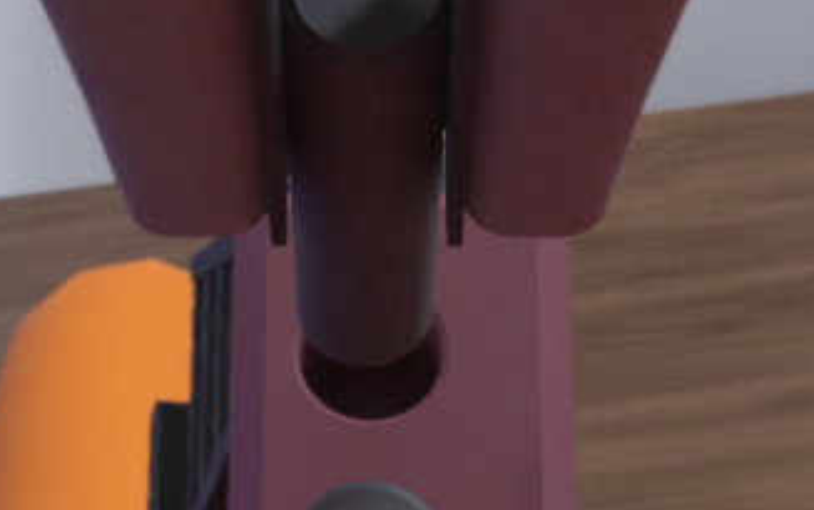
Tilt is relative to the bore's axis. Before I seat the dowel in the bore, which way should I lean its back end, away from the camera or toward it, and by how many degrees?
Toward the camera, by 2 degrees.
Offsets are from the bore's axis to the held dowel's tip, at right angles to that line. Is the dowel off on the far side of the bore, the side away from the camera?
No
